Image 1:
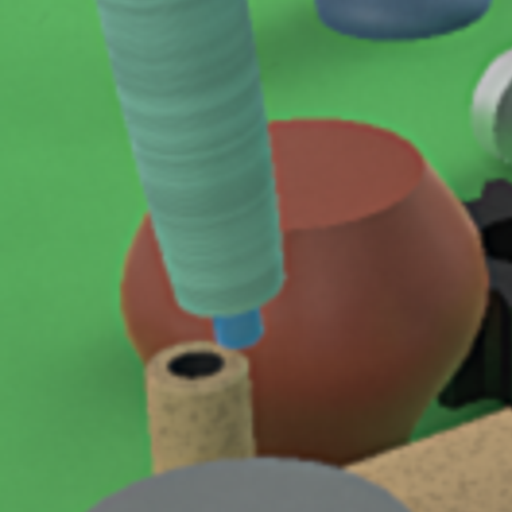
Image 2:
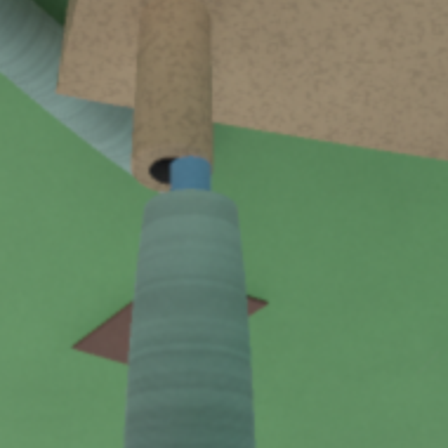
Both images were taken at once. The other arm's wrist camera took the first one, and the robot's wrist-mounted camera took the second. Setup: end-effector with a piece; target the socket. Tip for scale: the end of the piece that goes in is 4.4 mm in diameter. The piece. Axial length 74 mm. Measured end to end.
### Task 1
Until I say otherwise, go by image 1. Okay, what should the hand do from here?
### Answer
Tilt the piece's tail end 6° to the right and 6° further from the camera, pivoting on its tip. Shift the piece 0.004 m to the left and 0.001 m nearer to the camera. Then push it straight in.
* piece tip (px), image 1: (240, 335)
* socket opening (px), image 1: (196, 364)
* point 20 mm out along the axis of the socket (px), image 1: (179, 159)
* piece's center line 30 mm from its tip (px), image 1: (180, 39)
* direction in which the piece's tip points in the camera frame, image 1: [0.20, 0.71, 0.68]
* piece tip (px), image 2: (190, 165)
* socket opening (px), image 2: (172, 171)
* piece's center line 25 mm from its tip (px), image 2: (189, 390)
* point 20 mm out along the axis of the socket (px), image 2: (169, 329)
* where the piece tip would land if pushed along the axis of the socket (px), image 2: (190, 150)
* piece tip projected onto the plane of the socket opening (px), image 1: (241, 355)
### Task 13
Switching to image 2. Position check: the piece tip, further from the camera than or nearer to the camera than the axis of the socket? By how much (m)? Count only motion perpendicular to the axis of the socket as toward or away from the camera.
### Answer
nearer, 0.004 m
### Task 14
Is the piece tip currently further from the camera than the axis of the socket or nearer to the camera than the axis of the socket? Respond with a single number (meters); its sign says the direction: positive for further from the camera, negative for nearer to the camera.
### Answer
-0.004
